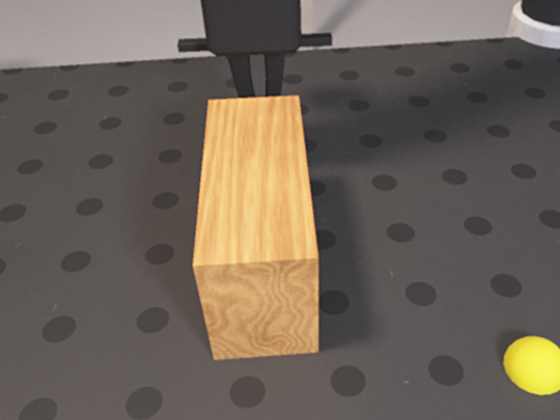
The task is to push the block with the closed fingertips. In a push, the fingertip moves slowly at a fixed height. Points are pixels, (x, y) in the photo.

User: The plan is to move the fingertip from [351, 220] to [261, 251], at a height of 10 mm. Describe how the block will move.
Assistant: It slides along with almost no turn.
